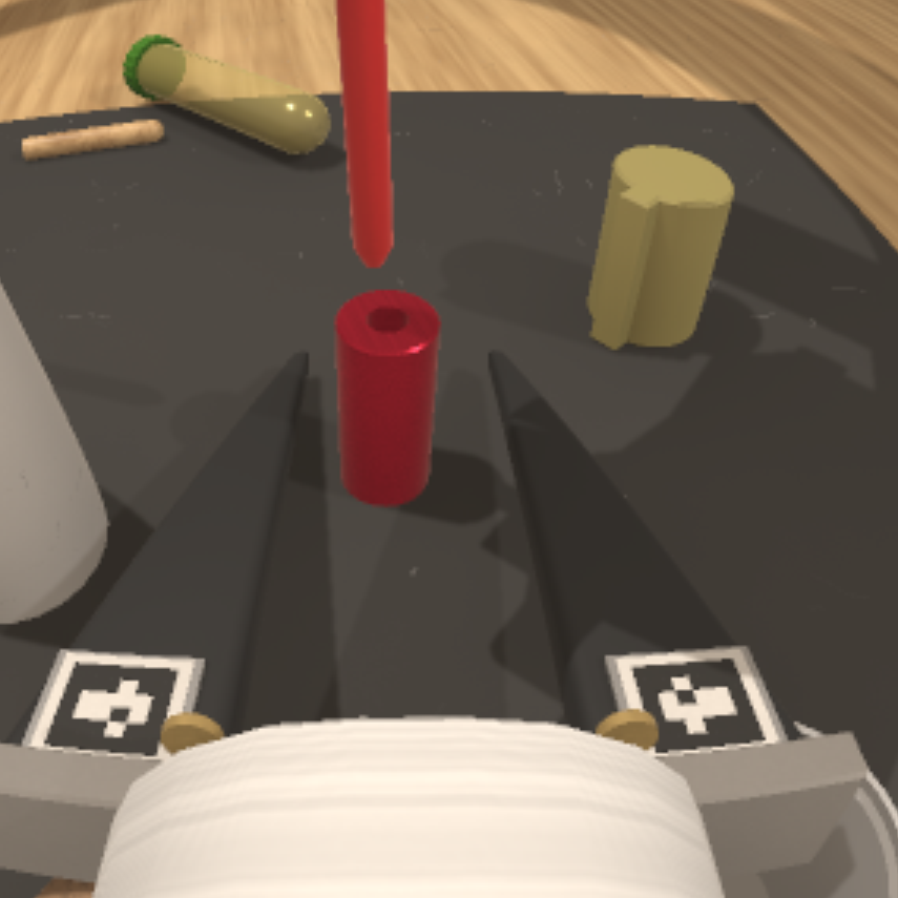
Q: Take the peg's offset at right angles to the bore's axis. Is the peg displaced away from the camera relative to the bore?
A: Yes
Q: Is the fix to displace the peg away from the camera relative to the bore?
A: No
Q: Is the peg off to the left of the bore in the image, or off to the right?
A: It's off to the left.
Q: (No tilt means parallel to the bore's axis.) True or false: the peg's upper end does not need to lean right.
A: false
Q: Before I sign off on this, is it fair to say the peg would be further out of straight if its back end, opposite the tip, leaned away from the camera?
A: No
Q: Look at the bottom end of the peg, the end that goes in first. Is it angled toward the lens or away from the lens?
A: away
